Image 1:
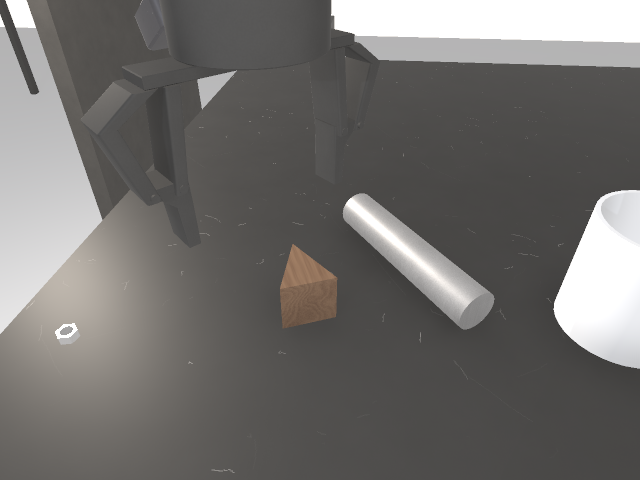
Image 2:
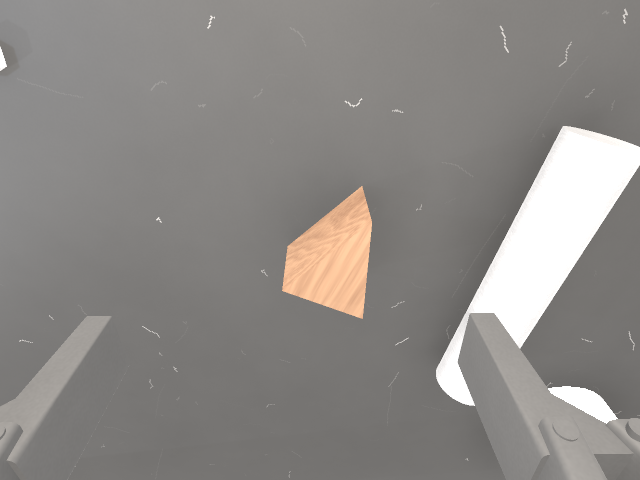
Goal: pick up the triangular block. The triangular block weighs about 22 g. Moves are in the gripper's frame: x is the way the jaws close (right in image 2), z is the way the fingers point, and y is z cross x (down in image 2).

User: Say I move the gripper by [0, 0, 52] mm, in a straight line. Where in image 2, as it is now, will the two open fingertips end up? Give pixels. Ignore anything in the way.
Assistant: [176, 249] and [421, 248]

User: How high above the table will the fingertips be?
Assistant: 39 mm

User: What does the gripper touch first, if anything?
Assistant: Nothing

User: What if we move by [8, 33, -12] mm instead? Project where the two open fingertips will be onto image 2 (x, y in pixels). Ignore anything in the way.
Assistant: [157, 448] and [481, 444]

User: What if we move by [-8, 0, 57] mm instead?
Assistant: [160, 243] and [399, 242]

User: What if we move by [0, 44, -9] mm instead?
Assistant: [143, 458] and [448, 455]

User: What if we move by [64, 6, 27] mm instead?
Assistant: [333, 299] and [610, 297]
